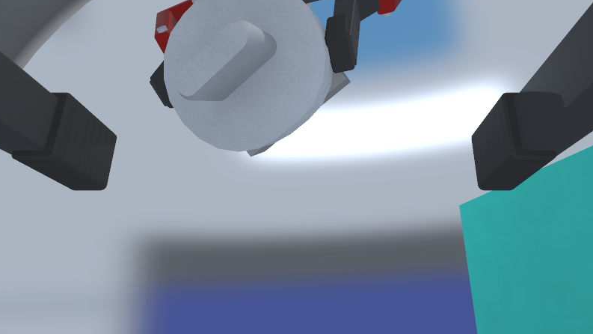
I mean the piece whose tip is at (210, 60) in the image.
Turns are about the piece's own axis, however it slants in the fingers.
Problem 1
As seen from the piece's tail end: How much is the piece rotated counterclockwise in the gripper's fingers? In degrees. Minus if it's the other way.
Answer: -27
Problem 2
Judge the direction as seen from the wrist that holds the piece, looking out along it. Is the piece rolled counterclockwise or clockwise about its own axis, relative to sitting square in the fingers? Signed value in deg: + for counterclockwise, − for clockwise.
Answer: -27
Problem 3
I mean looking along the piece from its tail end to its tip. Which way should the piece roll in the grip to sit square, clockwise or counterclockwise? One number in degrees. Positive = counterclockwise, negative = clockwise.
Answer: 27
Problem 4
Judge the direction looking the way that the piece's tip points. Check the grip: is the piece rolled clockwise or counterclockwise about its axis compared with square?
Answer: clockwise
